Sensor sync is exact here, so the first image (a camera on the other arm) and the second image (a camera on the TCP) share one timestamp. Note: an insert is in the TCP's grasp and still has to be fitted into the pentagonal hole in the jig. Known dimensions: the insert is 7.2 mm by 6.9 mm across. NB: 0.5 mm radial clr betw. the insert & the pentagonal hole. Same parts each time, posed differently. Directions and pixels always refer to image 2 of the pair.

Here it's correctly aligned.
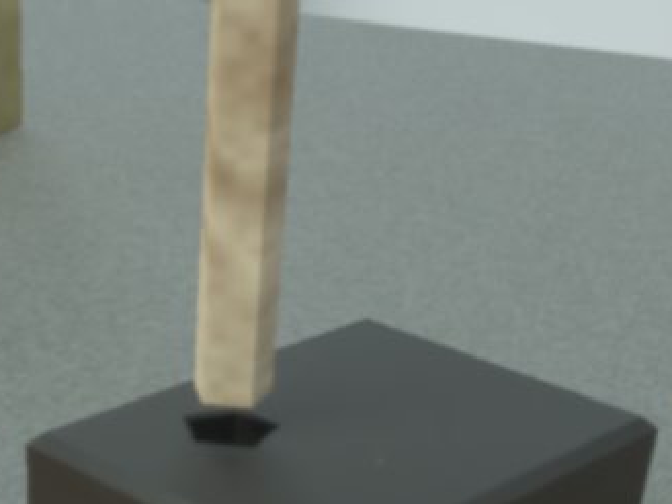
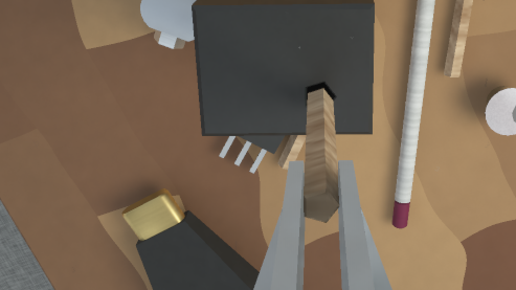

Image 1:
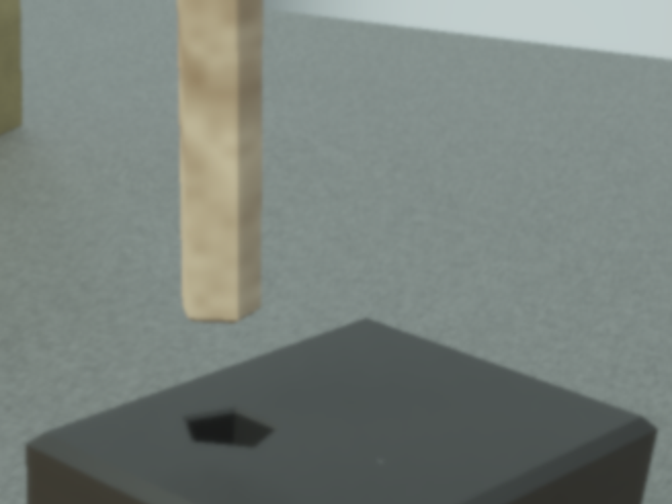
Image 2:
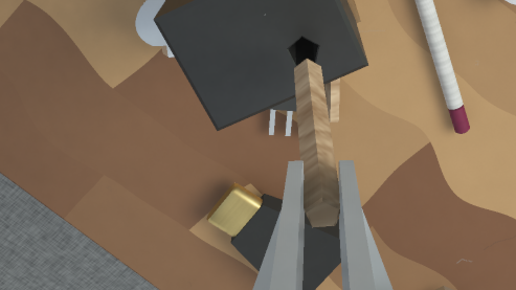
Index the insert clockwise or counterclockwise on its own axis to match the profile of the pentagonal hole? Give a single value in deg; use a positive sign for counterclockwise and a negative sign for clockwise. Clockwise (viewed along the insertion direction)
3
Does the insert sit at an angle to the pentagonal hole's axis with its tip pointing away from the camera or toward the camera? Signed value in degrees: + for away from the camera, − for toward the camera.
-5
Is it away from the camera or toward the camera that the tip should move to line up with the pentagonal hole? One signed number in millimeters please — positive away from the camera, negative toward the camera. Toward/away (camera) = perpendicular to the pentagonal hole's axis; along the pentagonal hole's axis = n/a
-2
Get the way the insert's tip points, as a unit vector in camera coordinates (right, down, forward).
[-0.07, -0.52, 0.85]
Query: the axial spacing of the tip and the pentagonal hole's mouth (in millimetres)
10 mm
